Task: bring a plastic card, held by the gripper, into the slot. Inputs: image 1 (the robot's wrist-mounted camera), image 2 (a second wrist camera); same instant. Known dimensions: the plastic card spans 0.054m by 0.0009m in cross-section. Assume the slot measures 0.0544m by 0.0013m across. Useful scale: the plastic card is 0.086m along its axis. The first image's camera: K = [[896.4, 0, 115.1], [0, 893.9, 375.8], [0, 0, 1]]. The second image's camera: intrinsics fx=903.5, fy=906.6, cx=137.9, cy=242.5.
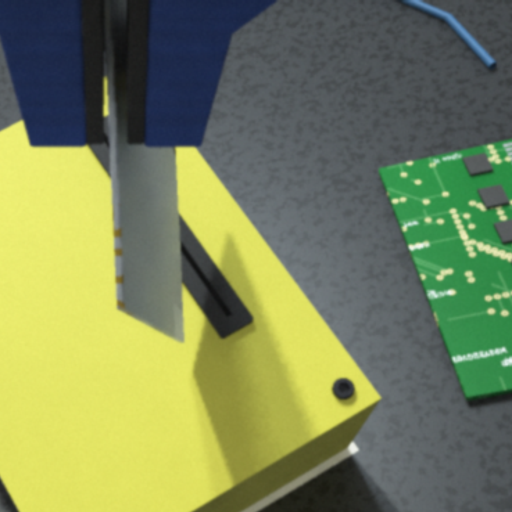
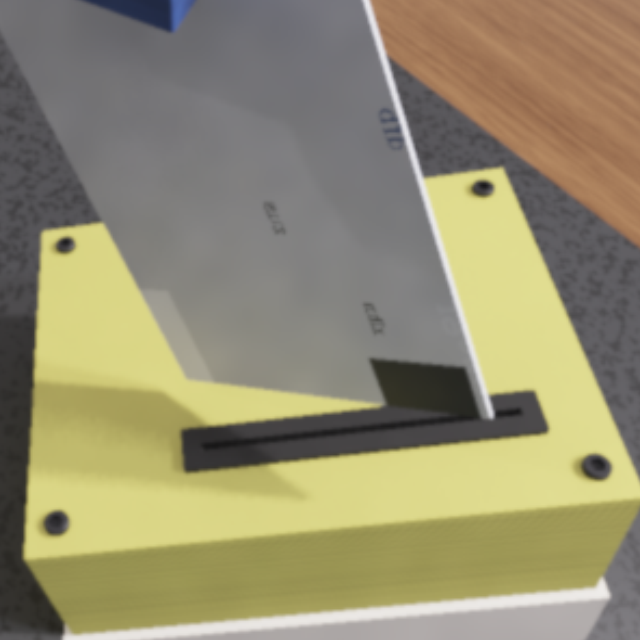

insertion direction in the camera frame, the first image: [0.06, 0.34, 0.94]
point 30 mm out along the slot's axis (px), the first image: (160, 139)
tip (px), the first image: (176, 212)
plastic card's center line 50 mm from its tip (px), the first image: (147, 150)
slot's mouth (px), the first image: (162, 219)
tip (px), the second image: (322, 396)
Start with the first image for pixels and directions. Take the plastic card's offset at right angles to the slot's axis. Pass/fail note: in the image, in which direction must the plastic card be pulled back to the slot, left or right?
Left
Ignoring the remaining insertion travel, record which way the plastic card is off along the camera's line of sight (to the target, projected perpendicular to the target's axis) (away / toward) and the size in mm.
Toward, 5.2 mm
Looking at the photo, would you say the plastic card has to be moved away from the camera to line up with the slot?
Yes
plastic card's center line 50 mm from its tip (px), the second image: (211, 140)
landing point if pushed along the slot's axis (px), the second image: (323, 433)
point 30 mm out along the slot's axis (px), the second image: (361, 325)
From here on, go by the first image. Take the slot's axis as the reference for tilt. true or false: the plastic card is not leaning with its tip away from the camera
false
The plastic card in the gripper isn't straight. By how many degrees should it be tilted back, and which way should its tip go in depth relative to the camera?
19.6°, tip toward the camera
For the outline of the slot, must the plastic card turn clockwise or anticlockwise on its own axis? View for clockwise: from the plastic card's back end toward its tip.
anticlockwise
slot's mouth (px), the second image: (358, 429)
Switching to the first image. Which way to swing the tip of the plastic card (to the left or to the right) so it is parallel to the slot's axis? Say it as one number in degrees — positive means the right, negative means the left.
-5.3
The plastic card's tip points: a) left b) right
b
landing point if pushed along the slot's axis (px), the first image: (176, 240)
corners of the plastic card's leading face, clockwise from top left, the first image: (168, 89), (173, 88), (184, 336), (180, 336)
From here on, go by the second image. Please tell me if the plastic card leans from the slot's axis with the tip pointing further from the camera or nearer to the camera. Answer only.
nearer
